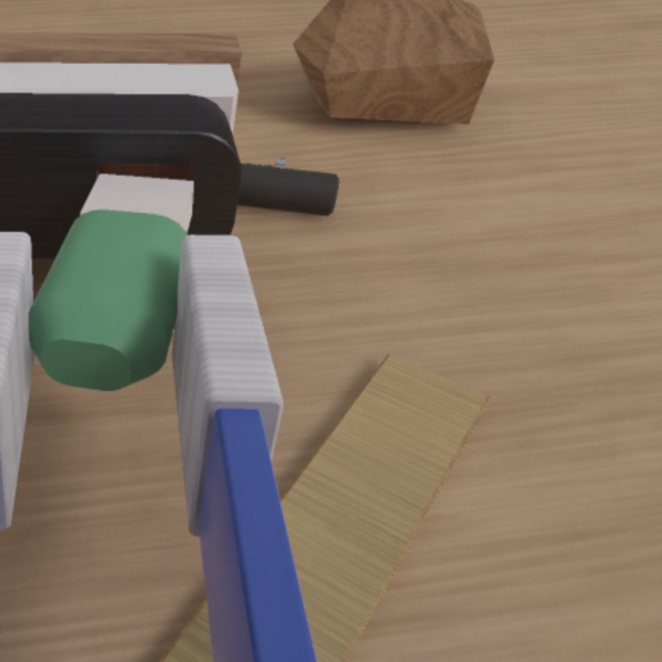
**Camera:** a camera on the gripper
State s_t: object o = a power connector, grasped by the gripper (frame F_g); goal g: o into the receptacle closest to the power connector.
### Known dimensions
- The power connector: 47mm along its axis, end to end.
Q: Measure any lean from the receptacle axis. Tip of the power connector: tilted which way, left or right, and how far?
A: 12° to the right
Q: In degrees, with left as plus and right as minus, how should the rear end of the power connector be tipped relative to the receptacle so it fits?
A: -12°
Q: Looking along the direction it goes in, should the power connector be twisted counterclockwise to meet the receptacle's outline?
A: No.
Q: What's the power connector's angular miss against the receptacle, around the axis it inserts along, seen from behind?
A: 2 degrees counterclockwise
